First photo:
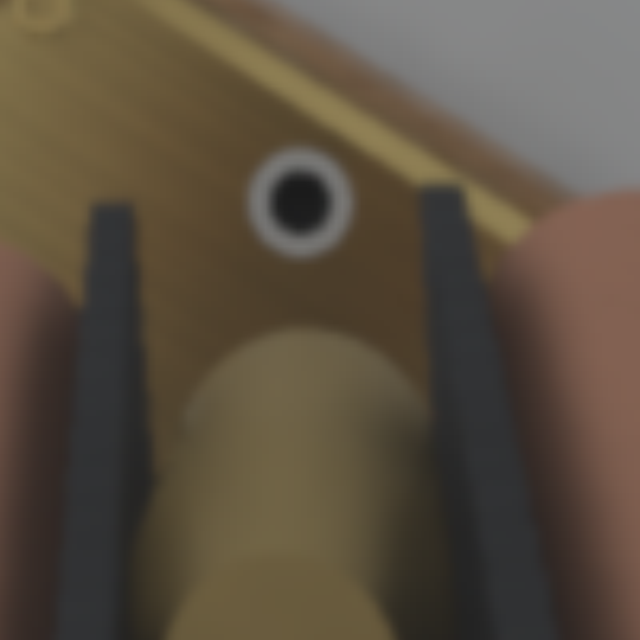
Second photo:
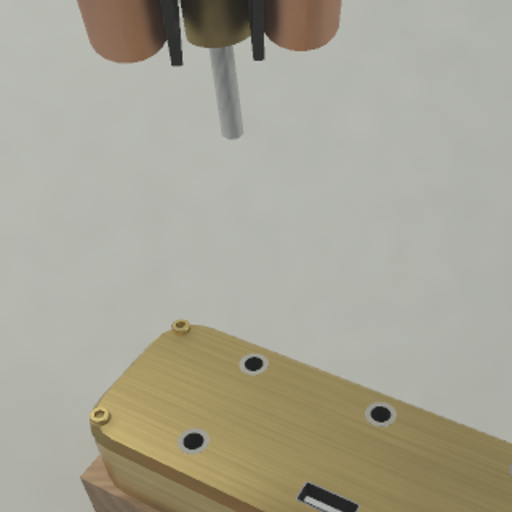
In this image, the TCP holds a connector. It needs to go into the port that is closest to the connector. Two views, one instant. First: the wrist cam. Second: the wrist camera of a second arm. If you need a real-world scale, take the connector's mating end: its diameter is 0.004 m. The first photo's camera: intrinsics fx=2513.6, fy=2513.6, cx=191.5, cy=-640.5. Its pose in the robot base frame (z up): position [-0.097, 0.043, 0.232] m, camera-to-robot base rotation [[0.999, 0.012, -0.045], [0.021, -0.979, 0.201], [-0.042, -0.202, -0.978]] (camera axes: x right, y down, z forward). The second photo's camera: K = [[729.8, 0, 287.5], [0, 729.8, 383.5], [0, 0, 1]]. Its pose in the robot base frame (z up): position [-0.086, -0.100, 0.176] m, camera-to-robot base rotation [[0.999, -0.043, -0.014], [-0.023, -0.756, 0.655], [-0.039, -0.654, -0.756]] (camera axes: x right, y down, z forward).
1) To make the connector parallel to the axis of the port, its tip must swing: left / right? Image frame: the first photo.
left
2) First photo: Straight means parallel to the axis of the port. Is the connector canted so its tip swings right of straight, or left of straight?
Right
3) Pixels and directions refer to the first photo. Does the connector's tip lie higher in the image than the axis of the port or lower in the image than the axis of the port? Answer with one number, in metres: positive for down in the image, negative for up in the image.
0.0011
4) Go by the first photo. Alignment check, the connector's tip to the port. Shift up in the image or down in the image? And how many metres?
0.0011 m up
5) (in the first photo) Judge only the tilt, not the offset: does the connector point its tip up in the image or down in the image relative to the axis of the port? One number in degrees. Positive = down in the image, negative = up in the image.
1.1
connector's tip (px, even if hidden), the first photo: [318, 390]
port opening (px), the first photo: [300, 202]
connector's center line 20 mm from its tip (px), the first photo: [306, 480]
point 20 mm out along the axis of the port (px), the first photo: [300, 241]
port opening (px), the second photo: [253, 364]
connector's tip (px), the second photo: [233, 136]
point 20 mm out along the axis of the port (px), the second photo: [247, 303]
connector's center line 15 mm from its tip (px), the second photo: [221, 52]
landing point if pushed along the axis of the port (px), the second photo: [257, 367]
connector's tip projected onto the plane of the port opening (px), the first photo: [311, 217]
